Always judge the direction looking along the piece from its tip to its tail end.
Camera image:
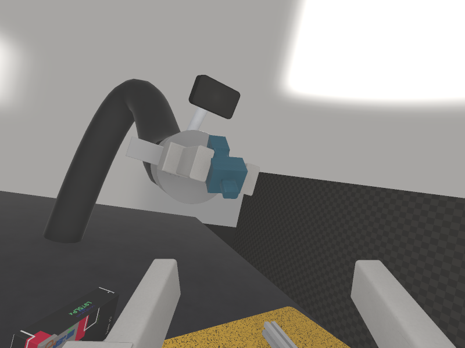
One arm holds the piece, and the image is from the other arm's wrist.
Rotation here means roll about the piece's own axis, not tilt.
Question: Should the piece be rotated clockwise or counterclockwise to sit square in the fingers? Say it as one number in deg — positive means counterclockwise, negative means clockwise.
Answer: -16

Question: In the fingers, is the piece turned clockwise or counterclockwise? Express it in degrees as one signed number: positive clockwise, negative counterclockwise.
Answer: -16
